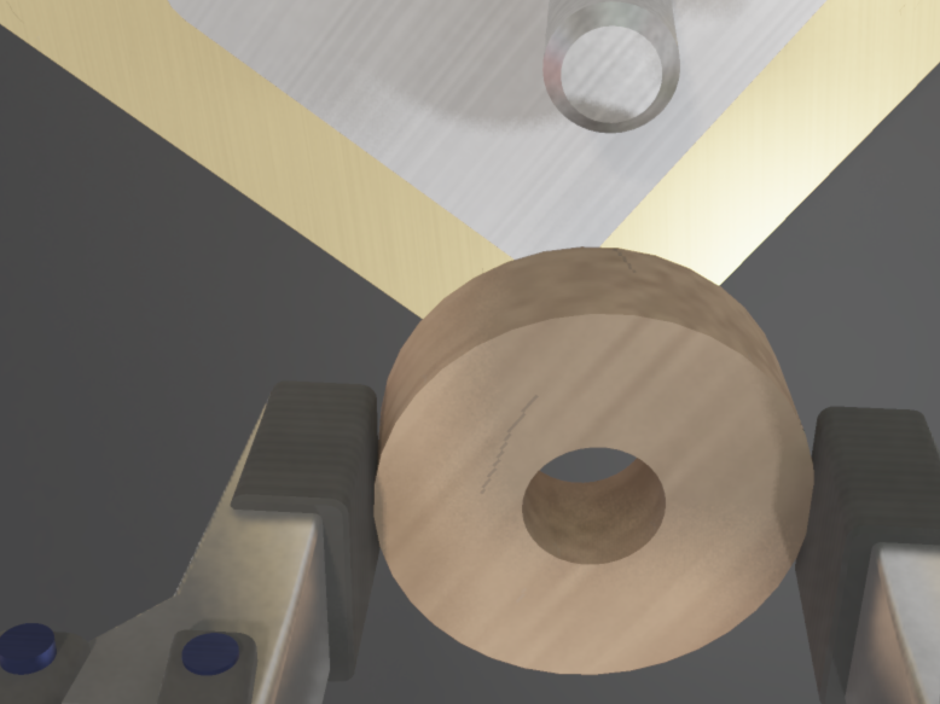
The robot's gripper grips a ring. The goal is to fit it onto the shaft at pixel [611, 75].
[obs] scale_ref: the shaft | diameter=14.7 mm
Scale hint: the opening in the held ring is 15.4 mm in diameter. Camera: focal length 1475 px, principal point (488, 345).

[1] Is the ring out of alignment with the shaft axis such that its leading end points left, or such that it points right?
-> left
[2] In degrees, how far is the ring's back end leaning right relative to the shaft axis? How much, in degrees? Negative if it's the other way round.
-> 4.6
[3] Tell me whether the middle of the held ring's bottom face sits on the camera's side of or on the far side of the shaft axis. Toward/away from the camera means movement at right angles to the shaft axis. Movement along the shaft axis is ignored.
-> far side
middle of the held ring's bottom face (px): (583, 428)
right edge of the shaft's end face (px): (662, 74)
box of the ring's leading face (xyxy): [381, 245, 784, 587]
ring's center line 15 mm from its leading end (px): (593, 504)
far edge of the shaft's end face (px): (611, 122)
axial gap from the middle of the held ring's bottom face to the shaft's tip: 7 mm
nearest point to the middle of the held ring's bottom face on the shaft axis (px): (612, 97)
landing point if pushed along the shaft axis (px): (583, 397)
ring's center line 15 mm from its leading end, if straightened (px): (582, 504)
